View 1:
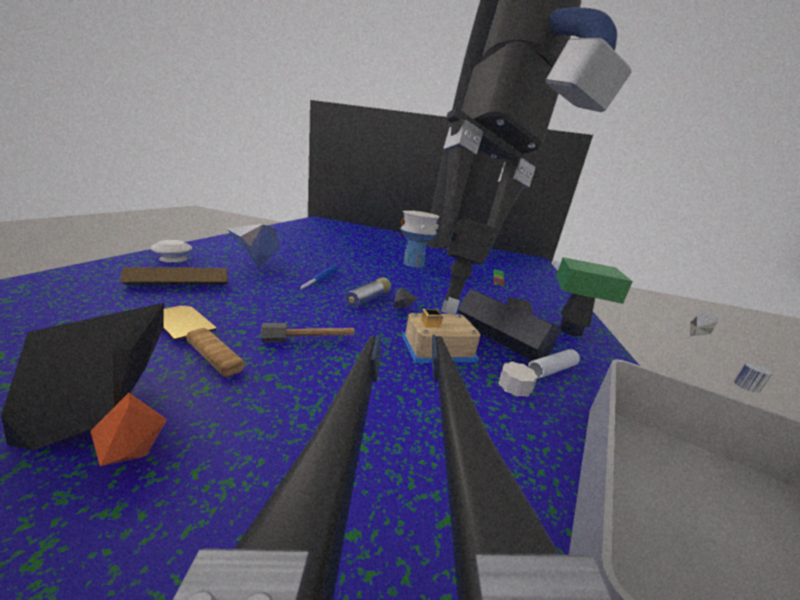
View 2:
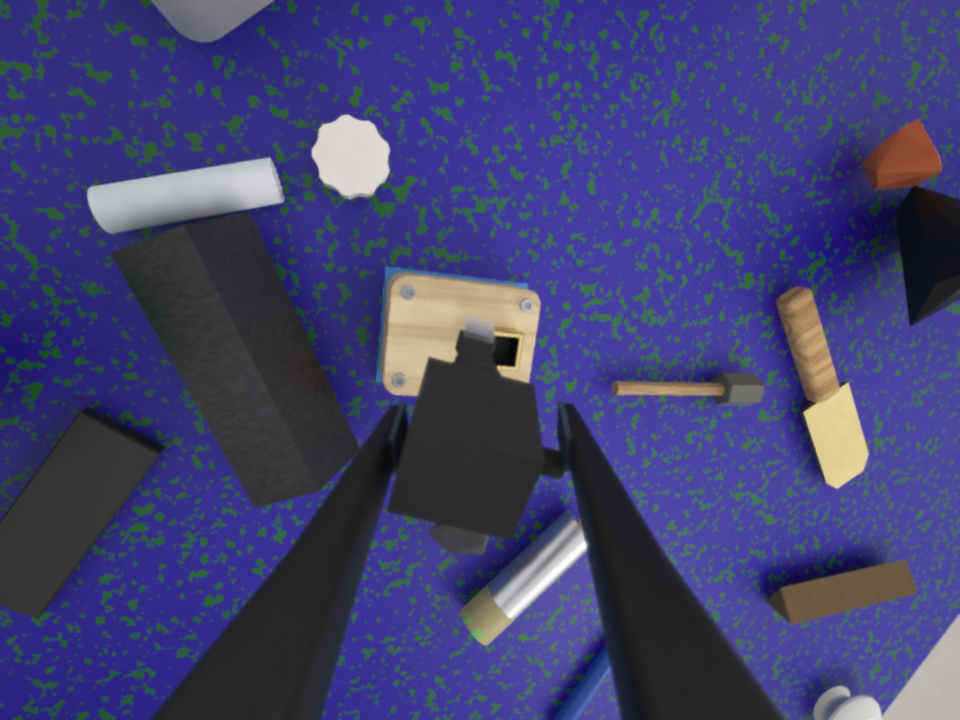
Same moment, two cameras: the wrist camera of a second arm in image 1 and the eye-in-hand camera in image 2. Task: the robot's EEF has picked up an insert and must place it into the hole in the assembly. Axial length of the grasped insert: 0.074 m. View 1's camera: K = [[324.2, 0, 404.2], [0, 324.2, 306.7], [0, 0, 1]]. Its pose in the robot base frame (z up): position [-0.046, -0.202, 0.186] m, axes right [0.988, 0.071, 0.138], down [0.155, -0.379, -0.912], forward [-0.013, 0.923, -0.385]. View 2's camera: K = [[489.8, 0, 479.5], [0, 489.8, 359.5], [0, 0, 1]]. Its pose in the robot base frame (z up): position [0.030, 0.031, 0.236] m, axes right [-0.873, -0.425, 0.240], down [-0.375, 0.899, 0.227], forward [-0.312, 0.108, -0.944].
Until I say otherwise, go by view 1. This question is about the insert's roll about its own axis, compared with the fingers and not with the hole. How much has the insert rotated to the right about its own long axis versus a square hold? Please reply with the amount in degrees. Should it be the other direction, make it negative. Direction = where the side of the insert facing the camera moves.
-18

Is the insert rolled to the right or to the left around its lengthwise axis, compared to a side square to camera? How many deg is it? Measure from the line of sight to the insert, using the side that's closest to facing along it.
Unclear from this view: probably between 2° left and 40° right. I'd look again from closer, or from another side.

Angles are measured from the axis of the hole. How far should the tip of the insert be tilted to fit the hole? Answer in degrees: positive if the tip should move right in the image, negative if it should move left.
+6°

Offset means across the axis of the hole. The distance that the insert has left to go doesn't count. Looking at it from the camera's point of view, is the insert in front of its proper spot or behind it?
front

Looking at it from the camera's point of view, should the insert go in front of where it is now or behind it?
behind

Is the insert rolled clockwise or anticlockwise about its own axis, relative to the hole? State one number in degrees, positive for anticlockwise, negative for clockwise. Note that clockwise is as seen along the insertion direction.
-7

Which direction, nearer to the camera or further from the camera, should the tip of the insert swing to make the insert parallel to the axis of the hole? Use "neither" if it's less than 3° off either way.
Further

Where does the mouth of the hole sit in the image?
[433, 312]

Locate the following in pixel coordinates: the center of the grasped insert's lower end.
[447, 313]

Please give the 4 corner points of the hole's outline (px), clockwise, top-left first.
[425, 309], [436, 309], [441, 315], [429, 314]

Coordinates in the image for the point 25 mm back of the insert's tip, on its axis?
[457, 283]

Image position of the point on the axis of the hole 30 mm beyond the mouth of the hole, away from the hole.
[439, 277]

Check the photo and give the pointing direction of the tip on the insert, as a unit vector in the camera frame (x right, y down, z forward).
[-0.29, 0.96, 0.06]

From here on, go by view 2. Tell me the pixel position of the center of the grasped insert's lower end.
[477, 331]

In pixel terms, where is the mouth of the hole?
[503, 351]

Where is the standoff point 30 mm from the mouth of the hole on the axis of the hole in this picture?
[534, 374]

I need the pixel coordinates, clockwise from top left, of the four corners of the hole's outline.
[490, 334], [519, 337], [515, 367], [486, 365]

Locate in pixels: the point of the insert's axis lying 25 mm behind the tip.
[474, 367]

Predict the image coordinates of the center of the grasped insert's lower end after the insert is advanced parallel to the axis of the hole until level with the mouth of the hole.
[475, 330]

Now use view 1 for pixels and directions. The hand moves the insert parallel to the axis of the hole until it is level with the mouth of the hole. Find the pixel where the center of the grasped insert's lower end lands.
[447, 315]

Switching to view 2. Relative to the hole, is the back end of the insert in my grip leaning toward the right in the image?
No

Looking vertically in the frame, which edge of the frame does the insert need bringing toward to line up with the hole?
The bottom edge

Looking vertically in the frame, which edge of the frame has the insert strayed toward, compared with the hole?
The top edge
